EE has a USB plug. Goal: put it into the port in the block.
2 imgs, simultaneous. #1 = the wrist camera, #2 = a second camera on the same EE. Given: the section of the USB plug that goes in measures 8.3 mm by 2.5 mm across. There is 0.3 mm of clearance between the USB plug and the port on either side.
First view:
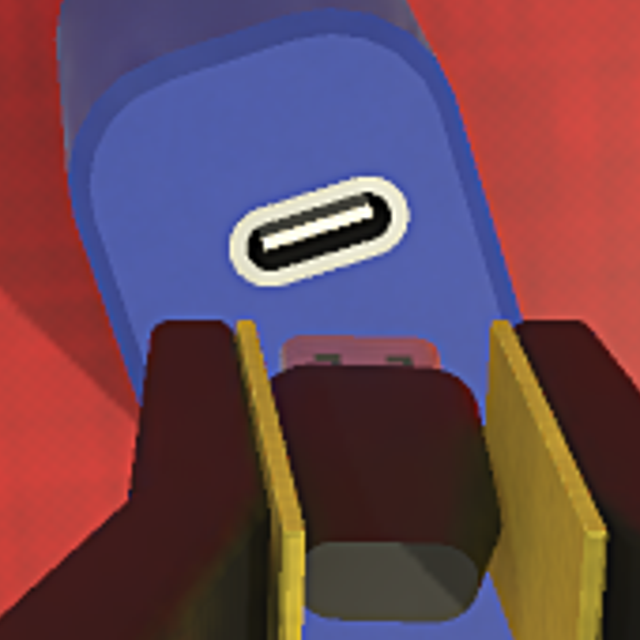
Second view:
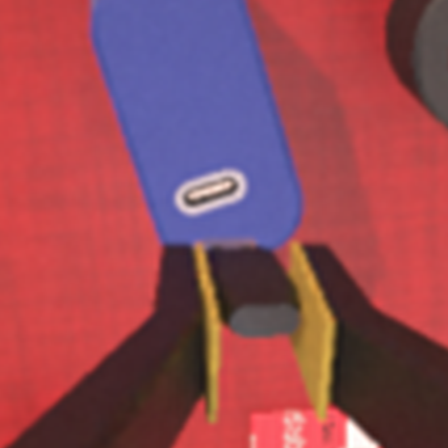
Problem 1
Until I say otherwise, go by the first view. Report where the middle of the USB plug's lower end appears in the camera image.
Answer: [359, 356]

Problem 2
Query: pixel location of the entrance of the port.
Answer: [318, 231]

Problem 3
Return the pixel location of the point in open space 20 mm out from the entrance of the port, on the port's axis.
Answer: [358, 354]

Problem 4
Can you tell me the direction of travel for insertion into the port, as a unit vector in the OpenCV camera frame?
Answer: [0.00, -0.32, 0.95]

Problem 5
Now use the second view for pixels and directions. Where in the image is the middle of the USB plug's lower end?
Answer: [226, 246]

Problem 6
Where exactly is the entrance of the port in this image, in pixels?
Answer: [210, 191]

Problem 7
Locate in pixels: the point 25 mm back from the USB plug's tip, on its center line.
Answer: [264, 319]

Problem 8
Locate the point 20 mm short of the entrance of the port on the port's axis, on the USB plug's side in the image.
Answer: [224, 238]

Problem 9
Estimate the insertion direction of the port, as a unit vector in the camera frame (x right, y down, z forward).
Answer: [0.00, -0.32, 0.95]

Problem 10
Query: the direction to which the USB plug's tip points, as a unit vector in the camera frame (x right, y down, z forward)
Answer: [-0.07, -0.30, 0.95]

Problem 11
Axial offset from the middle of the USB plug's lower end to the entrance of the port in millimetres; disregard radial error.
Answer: 22 mm

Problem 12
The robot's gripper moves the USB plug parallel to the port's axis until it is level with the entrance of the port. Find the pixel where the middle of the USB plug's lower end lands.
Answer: [211, 195]

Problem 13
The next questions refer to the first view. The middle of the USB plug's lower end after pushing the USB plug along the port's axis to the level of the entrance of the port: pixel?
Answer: [315, 222]

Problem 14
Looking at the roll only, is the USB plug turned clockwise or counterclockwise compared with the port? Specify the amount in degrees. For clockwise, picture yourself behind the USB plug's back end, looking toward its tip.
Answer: Clockwise, 18.7°

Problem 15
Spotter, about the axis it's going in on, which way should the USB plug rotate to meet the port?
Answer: Counterclockwise

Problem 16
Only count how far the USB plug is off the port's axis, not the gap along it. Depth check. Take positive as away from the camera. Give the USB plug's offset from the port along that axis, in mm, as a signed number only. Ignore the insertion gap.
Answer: -1

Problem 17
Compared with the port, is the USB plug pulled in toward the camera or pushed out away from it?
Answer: Pulled in

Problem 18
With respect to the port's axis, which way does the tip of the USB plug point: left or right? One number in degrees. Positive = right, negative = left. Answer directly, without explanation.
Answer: 4.3

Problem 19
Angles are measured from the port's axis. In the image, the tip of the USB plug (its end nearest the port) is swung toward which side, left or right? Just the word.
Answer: right
